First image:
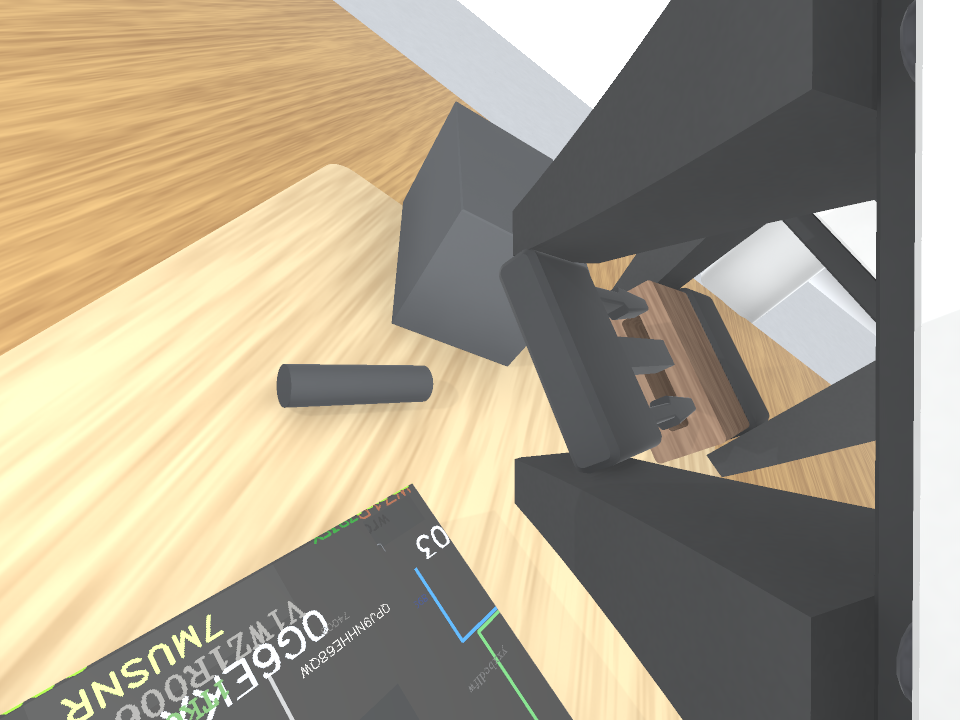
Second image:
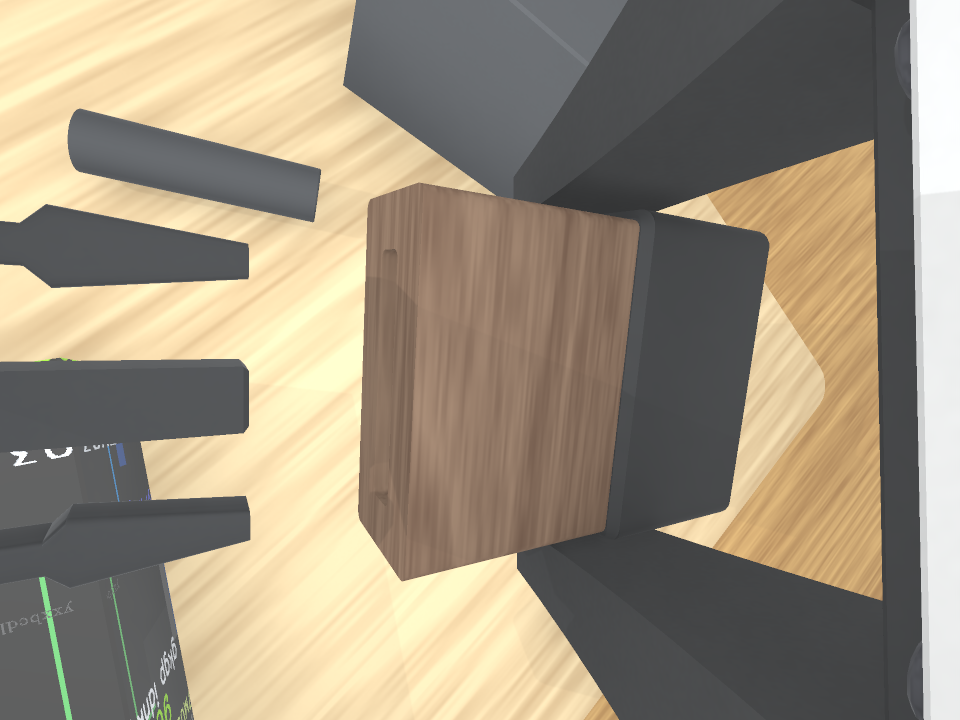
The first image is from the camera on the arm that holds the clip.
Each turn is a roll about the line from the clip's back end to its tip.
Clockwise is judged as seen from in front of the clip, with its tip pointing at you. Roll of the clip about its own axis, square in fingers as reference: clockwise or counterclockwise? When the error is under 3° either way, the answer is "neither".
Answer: clockwise
